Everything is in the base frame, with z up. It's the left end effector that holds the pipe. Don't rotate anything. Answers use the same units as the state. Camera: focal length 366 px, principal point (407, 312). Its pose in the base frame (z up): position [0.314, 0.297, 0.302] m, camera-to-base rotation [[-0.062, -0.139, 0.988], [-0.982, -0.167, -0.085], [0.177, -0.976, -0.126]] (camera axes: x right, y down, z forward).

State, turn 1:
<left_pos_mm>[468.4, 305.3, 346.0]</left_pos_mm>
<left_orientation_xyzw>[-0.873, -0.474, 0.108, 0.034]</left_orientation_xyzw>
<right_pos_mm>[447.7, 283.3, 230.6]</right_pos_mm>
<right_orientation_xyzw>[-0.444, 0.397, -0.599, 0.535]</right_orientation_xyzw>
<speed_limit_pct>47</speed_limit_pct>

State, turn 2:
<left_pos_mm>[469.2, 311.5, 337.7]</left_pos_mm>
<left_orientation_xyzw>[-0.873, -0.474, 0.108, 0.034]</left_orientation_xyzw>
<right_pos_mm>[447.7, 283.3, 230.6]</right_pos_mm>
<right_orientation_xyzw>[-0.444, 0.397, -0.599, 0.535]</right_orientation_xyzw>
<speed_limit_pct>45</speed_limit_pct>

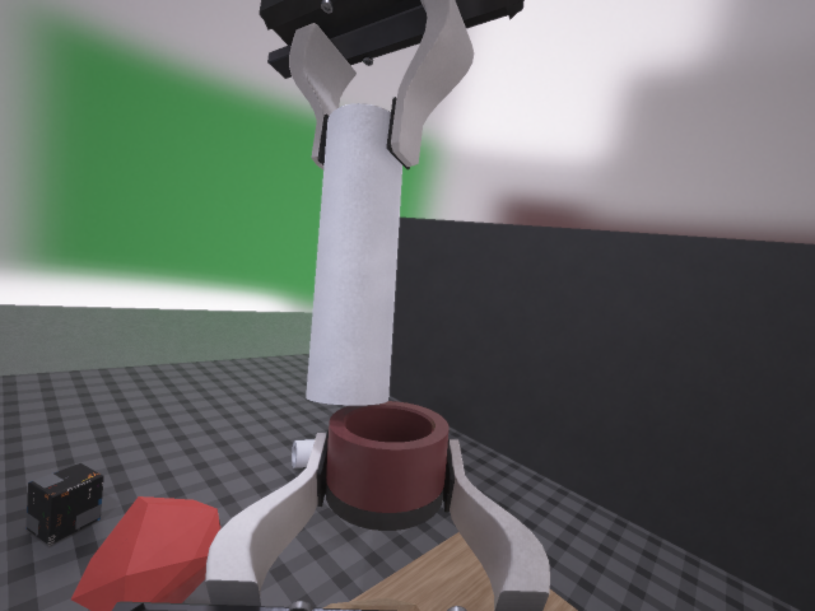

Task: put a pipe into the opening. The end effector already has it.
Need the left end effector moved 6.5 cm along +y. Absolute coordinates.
[469.2, 376.5, 337.7]
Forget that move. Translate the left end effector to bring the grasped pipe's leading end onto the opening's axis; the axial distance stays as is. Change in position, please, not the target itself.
[-9.6, -15.9, 2.0]
